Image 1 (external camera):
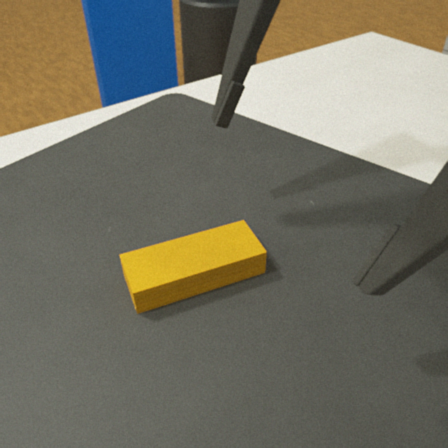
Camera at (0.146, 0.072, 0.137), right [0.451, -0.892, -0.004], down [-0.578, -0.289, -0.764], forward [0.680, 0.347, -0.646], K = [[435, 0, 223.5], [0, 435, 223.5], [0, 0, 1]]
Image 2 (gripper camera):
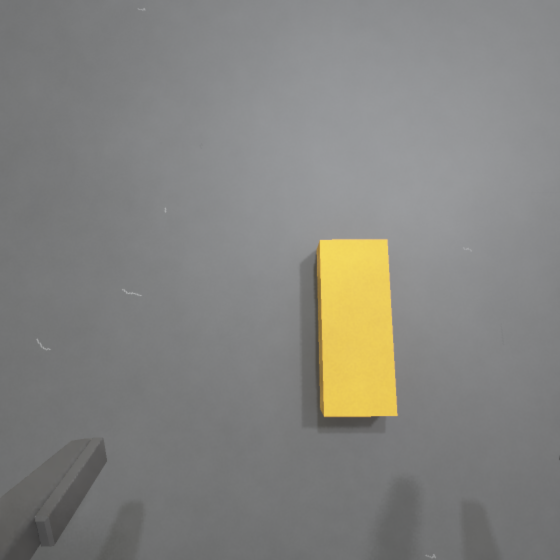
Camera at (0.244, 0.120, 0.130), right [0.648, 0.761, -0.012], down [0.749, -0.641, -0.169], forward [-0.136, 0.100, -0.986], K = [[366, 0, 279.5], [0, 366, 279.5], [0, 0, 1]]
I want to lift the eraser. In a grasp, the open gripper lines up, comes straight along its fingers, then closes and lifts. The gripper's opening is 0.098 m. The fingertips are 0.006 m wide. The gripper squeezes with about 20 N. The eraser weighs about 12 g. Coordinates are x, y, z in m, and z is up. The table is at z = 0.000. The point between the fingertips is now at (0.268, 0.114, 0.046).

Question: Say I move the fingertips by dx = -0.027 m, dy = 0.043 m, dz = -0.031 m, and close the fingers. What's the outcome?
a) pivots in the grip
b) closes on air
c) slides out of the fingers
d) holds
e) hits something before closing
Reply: b
